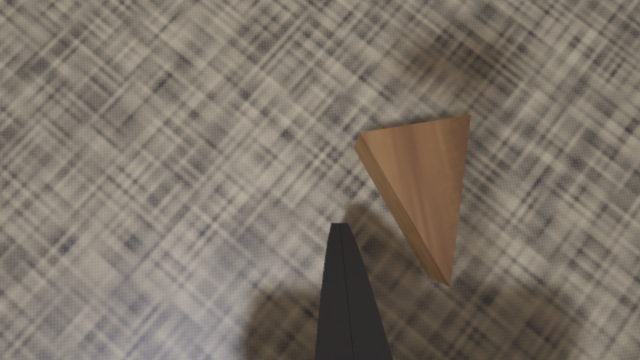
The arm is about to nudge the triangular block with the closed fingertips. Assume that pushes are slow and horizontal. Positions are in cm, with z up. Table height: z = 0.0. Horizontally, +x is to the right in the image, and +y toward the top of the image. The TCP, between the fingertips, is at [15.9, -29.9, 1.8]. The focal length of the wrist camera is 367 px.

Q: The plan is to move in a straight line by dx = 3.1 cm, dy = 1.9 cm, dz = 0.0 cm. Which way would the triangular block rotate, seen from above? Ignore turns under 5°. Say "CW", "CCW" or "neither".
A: neither

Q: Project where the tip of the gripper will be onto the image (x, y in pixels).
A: [414, 182]

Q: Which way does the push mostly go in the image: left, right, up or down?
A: right
